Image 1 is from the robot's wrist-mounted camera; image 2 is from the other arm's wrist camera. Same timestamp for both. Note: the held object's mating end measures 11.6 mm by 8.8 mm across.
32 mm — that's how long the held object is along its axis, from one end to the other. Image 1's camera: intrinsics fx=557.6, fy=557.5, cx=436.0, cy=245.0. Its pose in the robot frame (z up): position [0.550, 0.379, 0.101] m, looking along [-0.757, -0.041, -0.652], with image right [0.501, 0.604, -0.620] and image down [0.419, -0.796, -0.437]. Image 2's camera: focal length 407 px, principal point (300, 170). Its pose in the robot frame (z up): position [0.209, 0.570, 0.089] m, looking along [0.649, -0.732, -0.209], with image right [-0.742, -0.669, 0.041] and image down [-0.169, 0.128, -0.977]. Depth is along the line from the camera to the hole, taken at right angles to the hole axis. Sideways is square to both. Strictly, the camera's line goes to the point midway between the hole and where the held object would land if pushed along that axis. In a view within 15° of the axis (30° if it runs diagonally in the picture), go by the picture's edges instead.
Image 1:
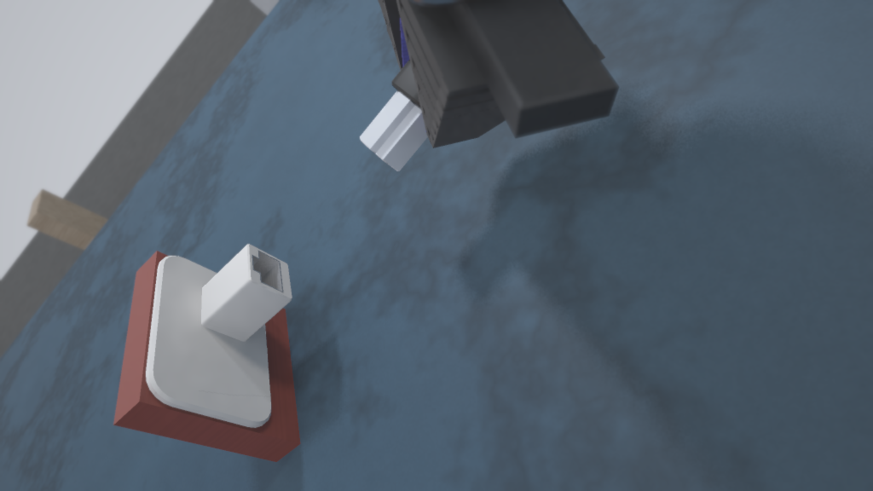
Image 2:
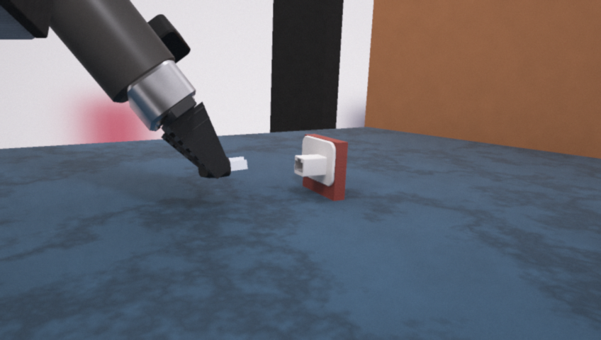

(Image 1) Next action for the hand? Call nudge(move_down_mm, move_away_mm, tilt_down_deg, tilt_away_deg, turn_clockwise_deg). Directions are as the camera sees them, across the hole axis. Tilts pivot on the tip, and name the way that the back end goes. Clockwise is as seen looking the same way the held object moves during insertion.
nudge(3.0, 2.7, 8, -12, 12)
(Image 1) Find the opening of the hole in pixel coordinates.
(270, 271)
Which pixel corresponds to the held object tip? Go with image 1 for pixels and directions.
(378, 155)
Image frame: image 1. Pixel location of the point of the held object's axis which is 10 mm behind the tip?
(404, 123)
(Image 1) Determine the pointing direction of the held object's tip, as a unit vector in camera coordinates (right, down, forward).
[-0.65, 0.75, 0.11]
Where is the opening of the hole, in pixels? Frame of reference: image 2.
(298, 166)
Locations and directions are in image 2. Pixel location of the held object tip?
(242, 164)
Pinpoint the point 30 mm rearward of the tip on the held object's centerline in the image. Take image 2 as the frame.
(205, 168)
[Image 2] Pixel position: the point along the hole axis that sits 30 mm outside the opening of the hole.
(263, 168)
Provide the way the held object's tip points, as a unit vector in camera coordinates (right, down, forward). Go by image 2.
[0.73, -0.11, 0.67]
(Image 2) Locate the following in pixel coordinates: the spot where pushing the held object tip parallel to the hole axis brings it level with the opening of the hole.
(298, 161)
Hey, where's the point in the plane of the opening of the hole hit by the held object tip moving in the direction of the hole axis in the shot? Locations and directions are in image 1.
(258, 266)
